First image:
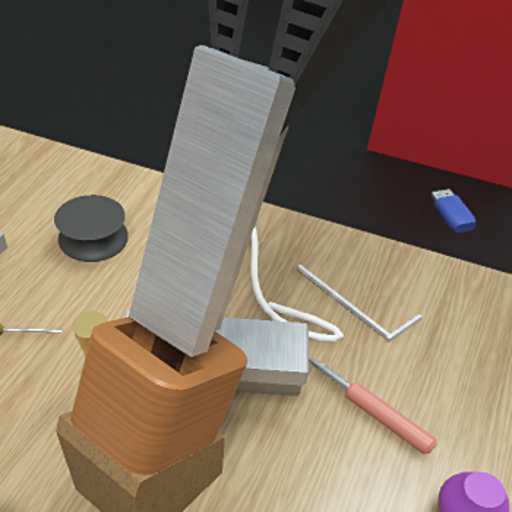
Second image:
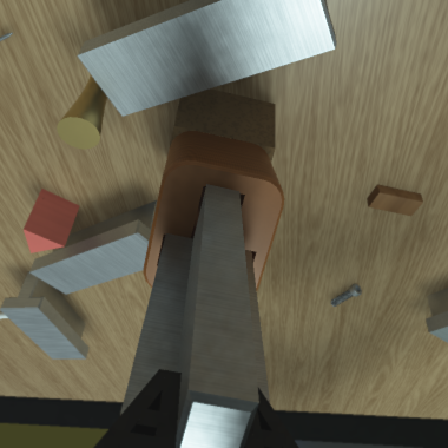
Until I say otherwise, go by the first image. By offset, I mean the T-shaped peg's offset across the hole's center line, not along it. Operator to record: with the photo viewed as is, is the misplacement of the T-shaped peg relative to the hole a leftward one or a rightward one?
Rightward
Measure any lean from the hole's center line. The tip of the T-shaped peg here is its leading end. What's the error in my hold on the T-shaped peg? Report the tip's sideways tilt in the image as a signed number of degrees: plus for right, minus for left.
2°
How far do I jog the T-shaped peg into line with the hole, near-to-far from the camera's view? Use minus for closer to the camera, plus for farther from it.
-5 mm
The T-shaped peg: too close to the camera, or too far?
Too far
